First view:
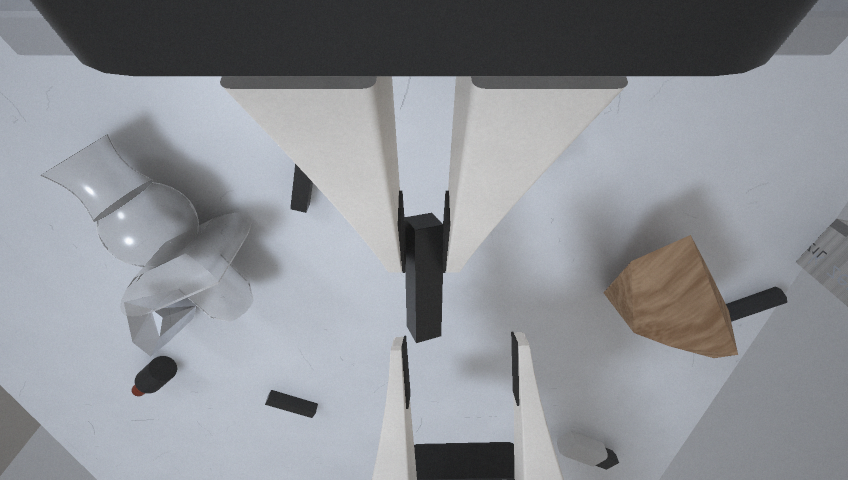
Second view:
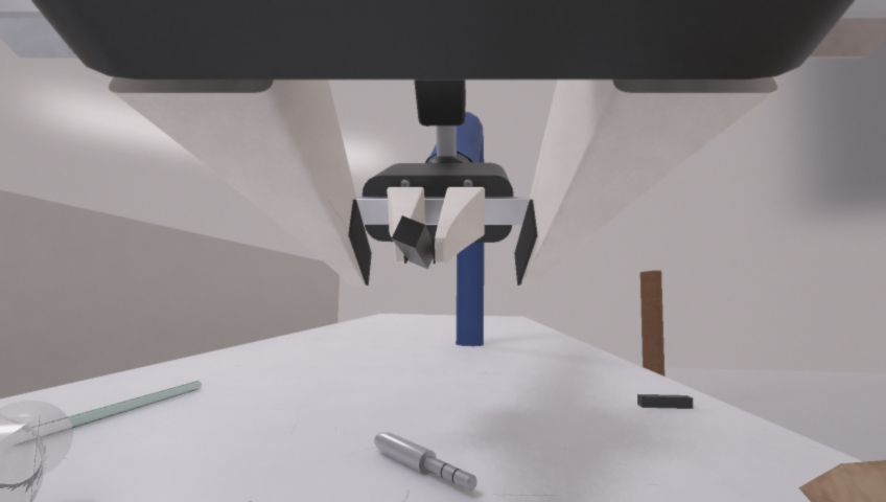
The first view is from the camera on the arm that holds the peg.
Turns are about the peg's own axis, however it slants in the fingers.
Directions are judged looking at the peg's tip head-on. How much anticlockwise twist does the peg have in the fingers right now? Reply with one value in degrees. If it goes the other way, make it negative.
-22
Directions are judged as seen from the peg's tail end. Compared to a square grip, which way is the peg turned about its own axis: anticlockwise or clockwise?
Anticlockwise
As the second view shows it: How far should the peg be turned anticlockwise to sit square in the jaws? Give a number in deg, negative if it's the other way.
+22
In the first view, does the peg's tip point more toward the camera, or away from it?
Away
